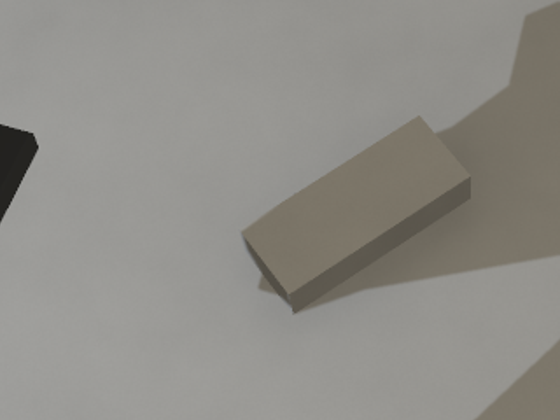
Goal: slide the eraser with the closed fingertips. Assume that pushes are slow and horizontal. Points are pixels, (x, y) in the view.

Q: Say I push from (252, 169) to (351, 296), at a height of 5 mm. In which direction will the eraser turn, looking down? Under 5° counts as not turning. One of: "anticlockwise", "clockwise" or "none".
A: anticlockwise

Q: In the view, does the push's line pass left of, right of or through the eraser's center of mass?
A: Left of it

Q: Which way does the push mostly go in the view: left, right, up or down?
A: down
